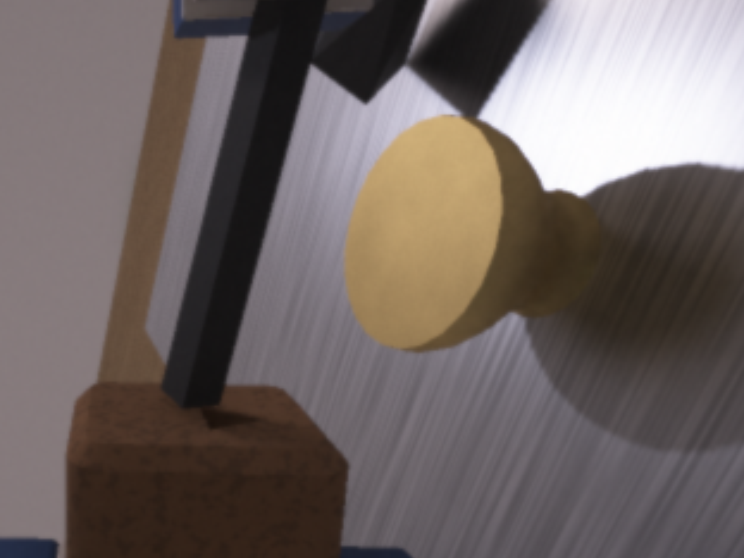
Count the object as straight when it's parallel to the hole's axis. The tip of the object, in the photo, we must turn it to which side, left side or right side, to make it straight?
right
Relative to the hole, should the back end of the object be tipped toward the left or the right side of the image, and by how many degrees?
Toward the left side, 11.2 degrees
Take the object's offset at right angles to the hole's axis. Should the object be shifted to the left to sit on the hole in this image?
No
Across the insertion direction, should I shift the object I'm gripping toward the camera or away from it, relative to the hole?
I should shift it toward the camera.
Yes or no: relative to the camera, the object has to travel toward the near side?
Yes
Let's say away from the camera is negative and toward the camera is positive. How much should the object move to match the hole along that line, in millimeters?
+2.1 mm
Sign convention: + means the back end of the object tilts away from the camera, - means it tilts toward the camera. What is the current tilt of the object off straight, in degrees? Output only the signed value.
+2.8
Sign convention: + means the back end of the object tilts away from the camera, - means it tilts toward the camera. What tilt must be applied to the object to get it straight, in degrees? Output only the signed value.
-2.8
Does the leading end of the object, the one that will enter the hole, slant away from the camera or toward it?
toward
